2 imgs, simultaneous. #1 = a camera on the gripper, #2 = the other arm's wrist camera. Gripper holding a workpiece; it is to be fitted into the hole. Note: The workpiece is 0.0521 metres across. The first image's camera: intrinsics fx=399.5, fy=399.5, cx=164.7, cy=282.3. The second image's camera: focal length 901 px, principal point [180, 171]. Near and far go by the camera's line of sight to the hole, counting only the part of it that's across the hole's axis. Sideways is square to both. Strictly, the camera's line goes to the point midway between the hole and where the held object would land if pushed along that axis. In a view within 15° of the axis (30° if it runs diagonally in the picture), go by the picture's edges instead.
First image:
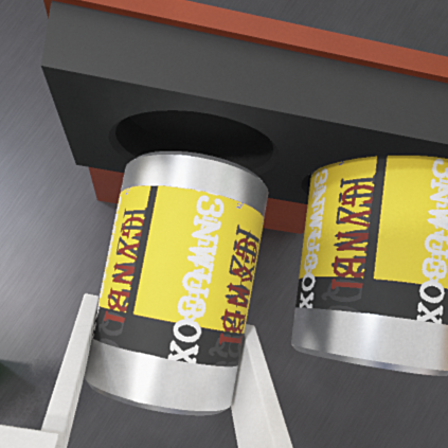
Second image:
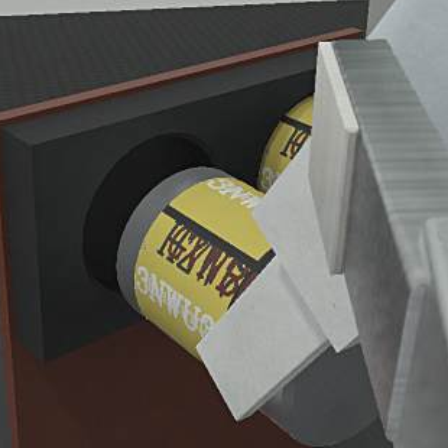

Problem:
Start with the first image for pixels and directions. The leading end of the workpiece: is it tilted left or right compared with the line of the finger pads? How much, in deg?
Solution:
0°
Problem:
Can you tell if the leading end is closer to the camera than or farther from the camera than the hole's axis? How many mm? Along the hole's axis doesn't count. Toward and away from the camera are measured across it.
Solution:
farther, 6.2 mm
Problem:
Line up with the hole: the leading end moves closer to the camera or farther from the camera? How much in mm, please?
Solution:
closer, 6.2 mm
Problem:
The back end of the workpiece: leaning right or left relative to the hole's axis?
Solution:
left
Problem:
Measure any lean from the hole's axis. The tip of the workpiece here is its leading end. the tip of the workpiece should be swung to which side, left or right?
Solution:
left
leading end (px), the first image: [196, 179]
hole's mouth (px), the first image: [192, 152]
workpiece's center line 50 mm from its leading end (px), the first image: [171, 314]
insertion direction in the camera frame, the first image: [0.14, -0.99, 0.06]
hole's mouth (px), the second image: [158, 220]
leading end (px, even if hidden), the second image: [181, 241]
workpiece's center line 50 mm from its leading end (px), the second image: [287, 312]
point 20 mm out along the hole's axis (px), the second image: [199, 244]
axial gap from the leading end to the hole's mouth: 7.2 mm
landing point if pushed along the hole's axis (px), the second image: [167, 232]
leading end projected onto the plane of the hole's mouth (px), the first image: [199, 160]
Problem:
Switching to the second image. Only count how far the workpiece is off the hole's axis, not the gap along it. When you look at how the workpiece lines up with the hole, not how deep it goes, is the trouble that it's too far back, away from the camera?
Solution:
Yes
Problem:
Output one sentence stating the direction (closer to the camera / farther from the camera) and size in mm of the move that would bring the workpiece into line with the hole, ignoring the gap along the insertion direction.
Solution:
Move it 6.5 mm closer to the camera.
